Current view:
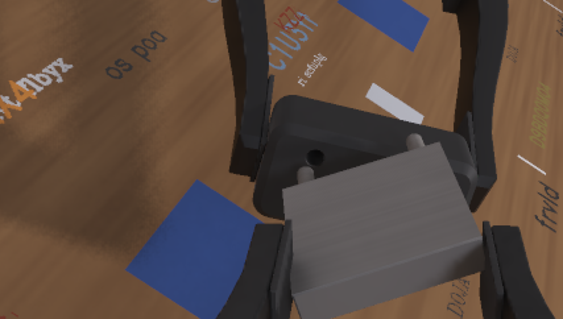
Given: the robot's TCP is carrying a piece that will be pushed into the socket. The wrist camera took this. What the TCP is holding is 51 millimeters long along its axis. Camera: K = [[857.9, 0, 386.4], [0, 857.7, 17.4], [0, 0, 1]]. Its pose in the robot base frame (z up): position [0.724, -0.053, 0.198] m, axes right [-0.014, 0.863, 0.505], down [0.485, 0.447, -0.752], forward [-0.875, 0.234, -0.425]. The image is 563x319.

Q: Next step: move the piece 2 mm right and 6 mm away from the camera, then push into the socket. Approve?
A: No. Tilt the piece's back end 5° left, pivoting on its tip. Twist it 30° clockwise, as seen from its back end. Then make that move, and push it straight in.

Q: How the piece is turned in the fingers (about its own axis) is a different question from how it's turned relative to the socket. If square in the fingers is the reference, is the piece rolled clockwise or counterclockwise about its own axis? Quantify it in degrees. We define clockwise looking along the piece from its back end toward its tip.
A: Counterclockwise, 14°

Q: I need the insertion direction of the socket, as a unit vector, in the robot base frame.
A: [-0.98, 0.02, -0.19]

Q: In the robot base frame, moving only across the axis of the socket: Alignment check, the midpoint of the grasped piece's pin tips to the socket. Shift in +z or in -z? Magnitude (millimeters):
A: -z, 4 mm

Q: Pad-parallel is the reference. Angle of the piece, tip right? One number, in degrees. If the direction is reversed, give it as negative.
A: -9

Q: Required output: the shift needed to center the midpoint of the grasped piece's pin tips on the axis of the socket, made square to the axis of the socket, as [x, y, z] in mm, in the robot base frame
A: [0.8, 5.0, -3.8]

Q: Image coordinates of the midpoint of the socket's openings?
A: (368, 170)

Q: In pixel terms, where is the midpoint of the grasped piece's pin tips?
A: (359, 156)

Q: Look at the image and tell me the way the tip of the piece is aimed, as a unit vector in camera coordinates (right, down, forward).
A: [-0.16, -0.35, 0.92]

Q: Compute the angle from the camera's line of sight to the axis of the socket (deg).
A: 29°

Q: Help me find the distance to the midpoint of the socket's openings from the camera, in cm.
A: 22.6 cm

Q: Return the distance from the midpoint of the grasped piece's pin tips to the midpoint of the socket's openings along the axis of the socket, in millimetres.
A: 3 mm

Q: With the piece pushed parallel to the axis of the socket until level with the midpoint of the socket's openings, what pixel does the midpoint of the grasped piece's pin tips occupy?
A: (359, 150)
